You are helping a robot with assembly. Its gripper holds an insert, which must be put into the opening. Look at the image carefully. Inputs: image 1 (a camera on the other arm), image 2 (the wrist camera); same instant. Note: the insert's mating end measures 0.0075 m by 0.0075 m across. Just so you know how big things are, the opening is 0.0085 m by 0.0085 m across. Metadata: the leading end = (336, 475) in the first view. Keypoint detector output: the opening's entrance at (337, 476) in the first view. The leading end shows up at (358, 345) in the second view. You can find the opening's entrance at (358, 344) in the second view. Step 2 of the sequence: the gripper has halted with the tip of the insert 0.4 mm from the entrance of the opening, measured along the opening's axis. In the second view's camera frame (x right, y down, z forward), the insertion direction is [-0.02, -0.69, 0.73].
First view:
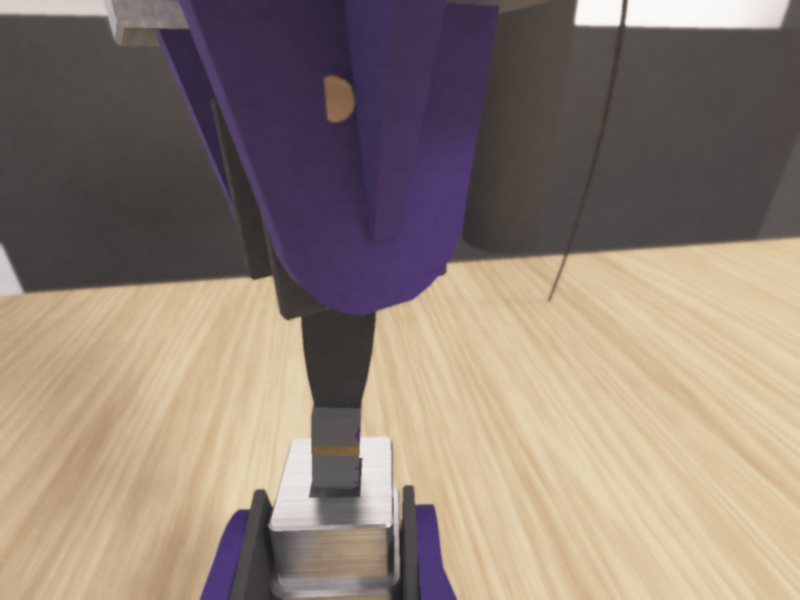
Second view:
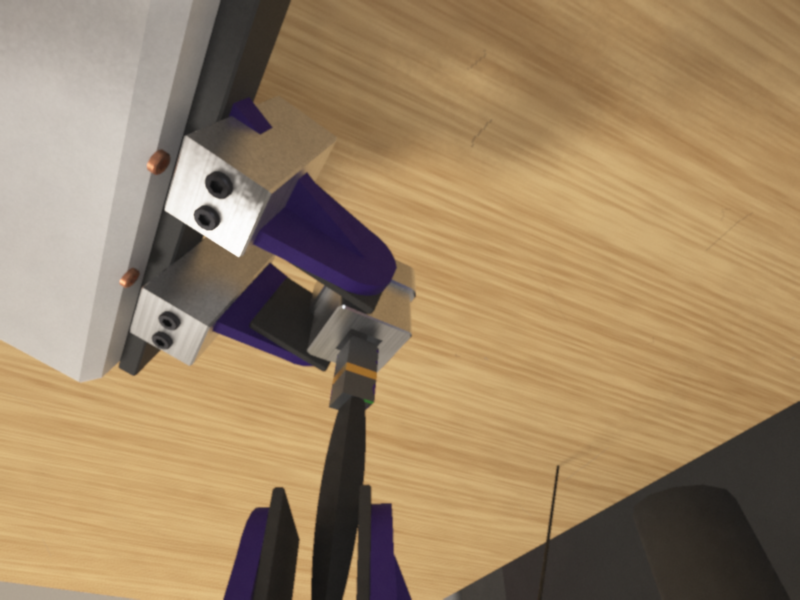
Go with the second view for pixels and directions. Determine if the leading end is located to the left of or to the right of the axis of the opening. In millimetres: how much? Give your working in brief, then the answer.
Leading end at (358, 345), opening at (358, 344)
Gap along the axis ≈ 0.4 mm
Pushed straight in, it lands at (358, 344)
Its miss has a component of 0.0 px right
Scale that way ≈ 4.15 px/mm
Offset = 0.0 / 4.15 = 0.0 mm
=> 0.0 mm
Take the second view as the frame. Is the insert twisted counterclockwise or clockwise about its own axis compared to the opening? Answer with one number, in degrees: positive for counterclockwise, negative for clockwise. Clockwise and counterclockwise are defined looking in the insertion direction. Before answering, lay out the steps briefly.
Across its leading end, its midline runs from (348, 341) to (369, 349)
Matched to the opening, that would run from (348, 341) to (368, 349)
So it's rolled about 1° counterclockwise
=> 1
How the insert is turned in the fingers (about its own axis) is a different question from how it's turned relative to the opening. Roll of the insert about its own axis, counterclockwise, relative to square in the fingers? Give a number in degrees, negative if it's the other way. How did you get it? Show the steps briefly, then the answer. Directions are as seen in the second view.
Across its leading end, its midline runs from (348, 341) to (369, 349)
Square in the fingers, that would run from (346, 345) to (370, 346)
So it's rolled about 28° clockwise
=> -28
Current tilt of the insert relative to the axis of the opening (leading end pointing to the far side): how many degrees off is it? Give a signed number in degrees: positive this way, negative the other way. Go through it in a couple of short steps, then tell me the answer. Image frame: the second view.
Leading end at (358, 345)
30 mm back along its center line: (343, 469)
If it were straight, that would be at (349, 465)
The difference has a component of 4.6 px to the far side
At about 2.39 px/mm, that's 4.6 / 2.39 = 1.9 mm
Its rear end leans asin(1.9 / 30) = 4° that way, so its leading end points to the near side
=> -4
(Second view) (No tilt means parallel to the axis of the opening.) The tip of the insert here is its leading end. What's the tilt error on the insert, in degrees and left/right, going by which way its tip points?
2° right
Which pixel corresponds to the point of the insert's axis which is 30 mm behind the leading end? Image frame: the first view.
(339, 323)
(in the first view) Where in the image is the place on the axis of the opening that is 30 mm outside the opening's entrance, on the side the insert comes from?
(324, 324)
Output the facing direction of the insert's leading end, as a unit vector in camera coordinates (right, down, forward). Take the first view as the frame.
[-0.08, 0.90, 0.43]
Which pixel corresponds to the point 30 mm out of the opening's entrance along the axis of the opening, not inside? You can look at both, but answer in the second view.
(349, 463)
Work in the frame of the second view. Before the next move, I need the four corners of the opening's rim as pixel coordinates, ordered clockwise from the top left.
(351, 328), (382, 340), (365, 359), (335, 348)
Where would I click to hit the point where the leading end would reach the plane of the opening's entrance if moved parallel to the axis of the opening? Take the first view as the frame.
(336, 476)
